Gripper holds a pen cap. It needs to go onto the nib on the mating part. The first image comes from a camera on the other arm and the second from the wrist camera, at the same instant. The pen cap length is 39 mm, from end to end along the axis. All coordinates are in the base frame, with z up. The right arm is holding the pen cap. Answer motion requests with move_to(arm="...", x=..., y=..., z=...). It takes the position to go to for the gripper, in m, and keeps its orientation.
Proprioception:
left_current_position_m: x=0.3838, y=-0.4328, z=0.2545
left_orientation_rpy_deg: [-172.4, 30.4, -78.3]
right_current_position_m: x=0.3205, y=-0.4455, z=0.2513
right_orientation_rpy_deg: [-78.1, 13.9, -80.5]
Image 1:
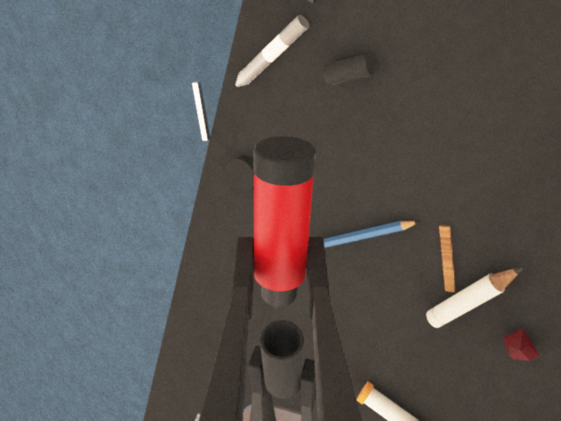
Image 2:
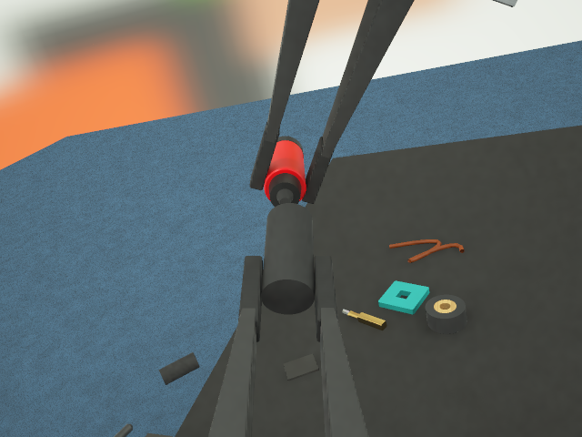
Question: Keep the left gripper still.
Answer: move_to(arm="left", x=0.3838, y=-0.4328, z=0.2545)
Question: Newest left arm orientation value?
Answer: [-172.4, 30.4, -78.3]
